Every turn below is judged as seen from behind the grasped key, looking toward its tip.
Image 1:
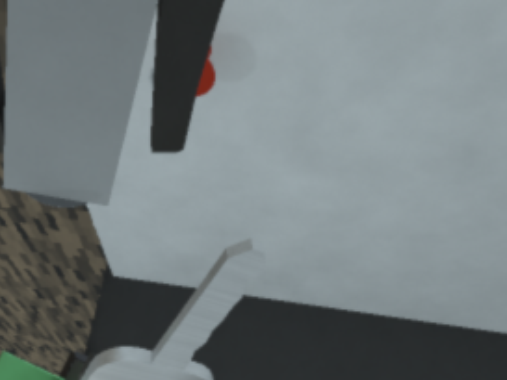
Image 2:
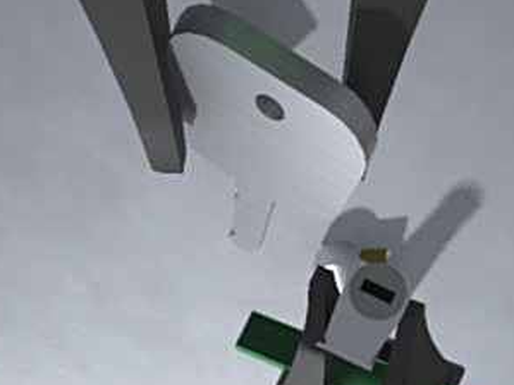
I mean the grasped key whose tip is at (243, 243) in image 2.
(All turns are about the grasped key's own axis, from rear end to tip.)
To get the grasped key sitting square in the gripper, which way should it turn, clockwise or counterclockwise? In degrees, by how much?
Counterclockwise, 22.9°
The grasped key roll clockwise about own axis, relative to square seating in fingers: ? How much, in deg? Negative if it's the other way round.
+22.9
